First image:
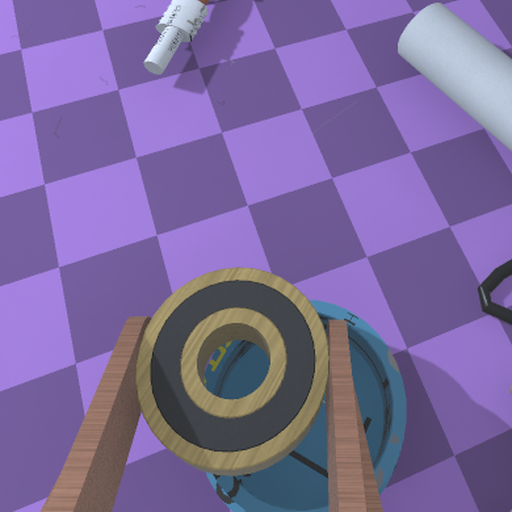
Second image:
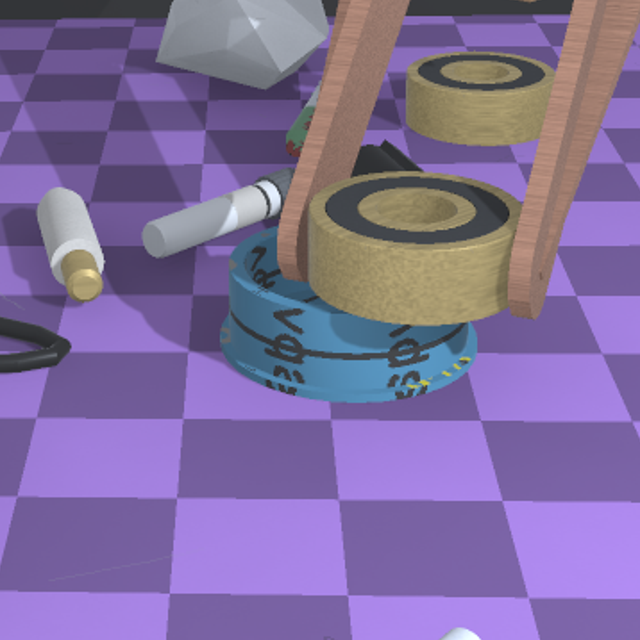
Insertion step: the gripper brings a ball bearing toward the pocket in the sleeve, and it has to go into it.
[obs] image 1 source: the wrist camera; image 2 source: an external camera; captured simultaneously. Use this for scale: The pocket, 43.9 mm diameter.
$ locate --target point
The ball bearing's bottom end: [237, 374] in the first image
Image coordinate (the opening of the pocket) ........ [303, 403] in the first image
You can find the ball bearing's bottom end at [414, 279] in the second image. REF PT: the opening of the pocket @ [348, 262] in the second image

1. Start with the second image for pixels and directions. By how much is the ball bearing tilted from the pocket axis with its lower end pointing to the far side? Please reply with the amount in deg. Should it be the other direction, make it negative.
0

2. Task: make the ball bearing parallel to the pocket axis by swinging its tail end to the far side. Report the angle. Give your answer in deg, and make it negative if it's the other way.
0

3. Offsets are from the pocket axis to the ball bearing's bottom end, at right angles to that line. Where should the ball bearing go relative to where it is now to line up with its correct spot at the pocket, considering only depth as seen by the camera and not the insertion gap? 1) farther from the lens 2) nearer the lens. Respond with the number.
1
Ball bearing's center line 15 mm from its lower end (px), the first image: [234, 360]
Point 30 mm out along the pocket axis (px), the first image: [307, 377]
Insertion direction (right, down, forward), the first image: [-0.07, 0.55, 0.83]
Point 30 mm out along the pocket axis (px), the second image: [350, 129]
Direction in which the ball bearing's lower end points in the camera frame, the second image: [0.02, 0.96, 0.29]
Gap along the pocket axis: 1.5 mm
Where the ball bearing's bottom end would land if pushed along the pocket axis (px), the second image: [414, 285]
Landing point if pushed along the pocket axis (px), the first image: [238, 375]
